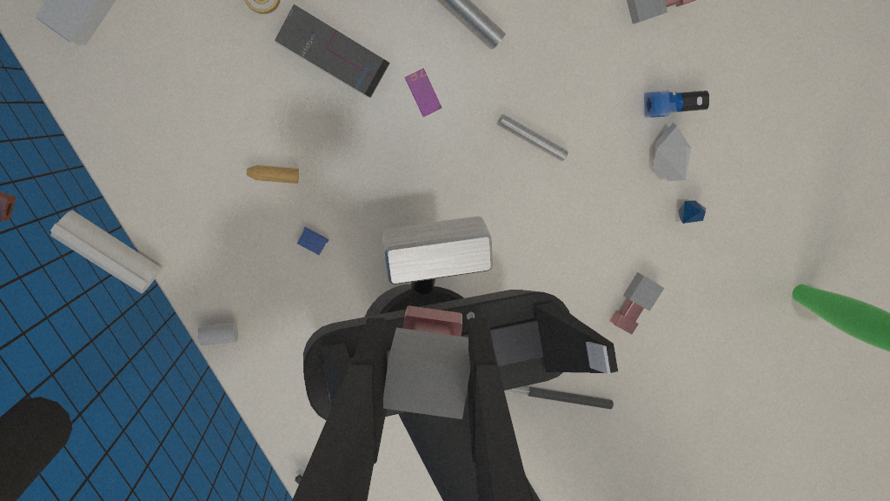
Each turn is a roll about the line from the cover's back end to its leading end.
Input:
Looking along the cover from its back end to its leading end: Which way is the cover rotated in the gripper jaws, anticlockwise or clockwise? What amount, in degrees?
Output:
8.2° clockwise

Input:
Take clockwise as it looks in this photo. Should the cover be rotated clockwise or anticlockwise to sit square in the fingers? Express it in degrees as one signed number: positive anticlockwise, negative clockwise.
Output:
8.2
